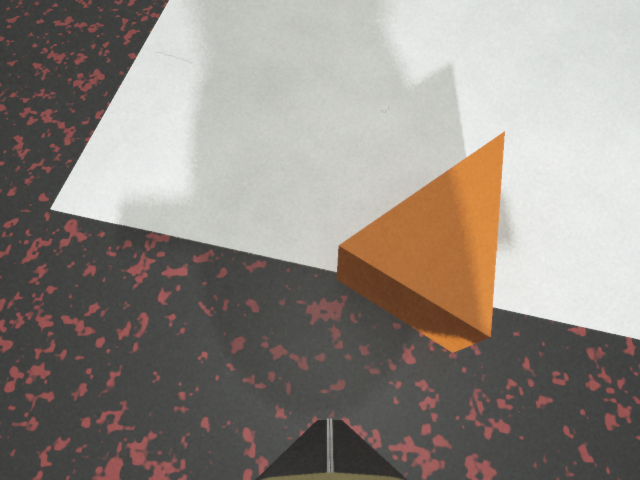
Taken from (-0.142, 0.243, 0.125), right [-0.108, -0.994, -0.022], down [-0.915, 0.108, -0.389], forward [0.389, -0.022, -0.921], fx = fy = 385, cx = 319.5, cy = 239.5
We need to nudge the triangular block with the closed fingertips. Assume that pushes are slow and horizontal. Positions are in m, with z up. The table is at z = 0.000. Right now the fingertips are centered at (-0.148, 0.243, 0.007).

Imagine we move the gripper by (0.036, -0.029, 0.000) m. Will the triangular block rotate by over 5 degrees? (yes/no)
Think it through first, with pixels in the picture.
The push goes from (329, 426) to (407, 288).
In the picture, it goes mostly up.
The center of mass is at (431, 250). Projected to the push's height, it's at (425, 260).
The push's line passes through the center of mass.
Pushing up, through the center of mass, slides it with almost no turn.
Answer: no

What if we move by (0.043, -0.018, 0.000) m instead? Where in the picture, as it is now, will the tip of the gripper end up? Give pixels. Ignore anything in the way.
(371, 272)

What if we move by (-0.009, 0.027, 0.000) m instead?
(231, 477)

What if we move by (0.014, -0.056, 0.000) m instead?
(515, 351)
